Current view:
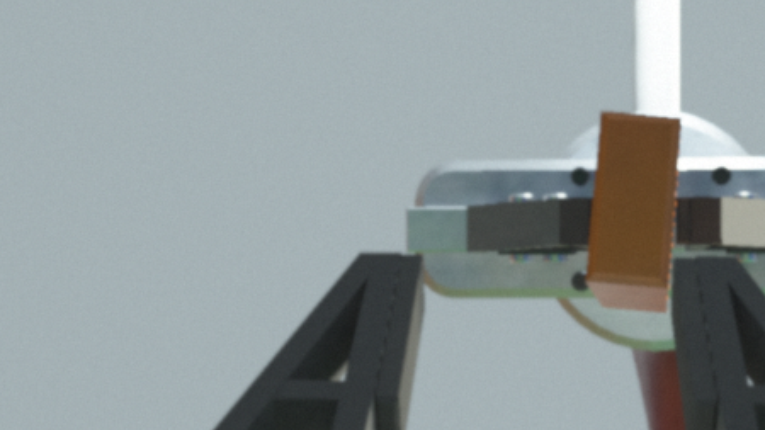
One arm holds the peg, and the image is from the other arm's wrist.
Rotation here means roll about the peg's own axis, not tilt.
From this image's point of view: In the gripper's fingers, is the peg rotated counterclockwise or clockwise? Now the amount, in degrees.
Clockwise, 5°
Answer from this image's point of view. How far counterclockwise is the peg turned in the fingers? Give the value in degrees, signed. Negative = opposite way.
-5
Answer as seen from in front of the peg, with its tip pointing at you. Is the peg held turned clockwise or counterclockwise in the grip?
Clockwise
